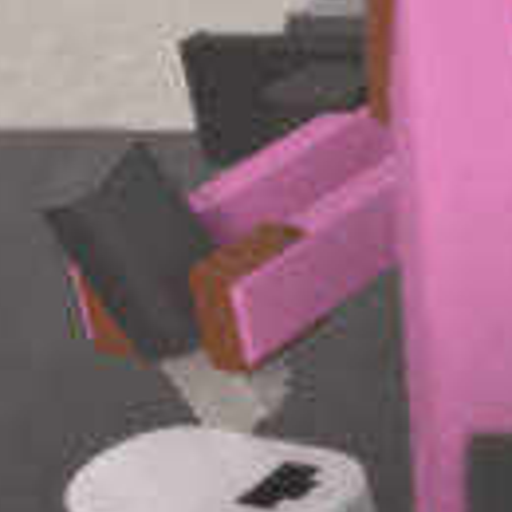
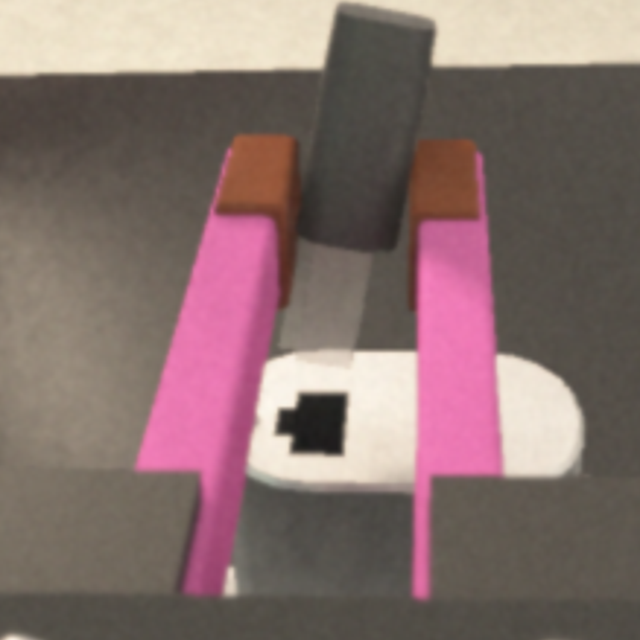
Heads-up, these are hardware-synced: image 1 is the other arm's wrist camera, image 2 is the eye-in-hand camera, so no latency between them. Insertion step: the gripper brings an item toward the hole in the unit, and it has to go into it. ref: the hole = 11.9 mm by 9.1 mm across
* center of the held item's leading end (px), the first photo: [252, 406]
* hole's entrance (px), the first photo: [278, 485]
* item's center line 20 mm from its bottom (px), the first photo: [173, 293]
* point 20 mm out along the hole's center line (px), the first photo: [246, 349]
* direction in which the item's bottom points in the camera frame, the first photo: [0.50, 0.81, 0.31]
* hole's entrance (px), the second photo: [320, 422]
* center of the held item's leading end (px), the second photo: [325, 347]
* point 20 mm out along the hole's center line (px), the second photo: [315, 296]
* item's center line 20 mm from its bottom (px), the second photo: [354, 191]
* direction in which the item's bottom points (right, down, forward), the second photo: [-0.19, 0.95, 0.23]
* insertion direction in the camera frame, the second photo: [-0.03, 0.85, 0.52]
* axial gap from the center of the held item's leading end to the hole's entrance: 11.8 mm
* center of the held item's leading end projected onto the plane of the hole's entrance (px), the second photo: [327, 419]
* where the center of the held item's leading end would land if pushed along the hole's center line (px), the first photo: [270, 486]
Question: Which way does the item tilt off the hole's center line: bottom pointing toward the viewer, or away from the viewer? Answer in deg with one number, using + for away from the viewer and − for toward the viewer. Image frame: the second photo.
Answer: -17
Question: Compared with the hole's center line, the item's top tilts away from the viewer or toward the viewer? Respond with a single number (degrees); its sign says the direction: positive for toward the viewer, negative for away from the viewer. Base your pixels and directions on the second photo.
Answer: -17
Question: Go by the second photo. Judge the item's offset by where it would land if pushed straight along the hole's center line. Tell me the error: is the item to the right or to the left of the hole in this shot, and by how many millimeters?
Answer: To the right, 1.0 millimeters
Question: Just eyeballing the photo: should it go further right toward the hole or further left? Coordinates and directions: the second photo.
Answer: It should go further left.
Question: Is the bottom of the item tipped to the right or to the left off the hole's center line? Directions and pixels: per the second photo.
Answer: left
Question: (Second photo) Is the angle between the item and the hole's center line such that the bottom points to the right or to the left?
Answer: left
